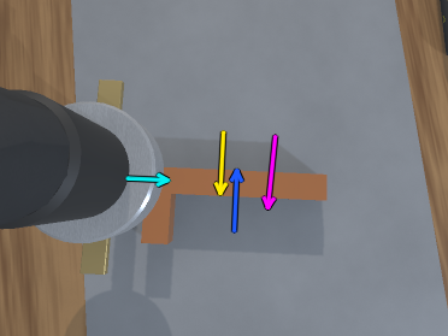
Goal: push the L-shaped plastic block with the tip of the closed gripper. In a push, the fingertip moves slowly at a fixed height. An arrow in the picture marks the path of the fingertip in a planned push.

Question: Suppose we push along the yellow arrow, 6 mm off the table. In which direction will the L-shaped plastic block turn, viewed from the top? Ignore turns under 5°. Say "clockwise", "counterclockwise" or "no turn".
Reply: no turn

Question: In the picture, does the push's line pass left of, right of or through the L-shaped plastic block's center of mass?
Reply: Through it

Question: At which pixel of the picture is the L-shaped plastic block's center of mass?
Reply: (220, 191)

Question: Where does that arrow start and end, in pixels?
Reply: From (223, 132) to (220, 193)
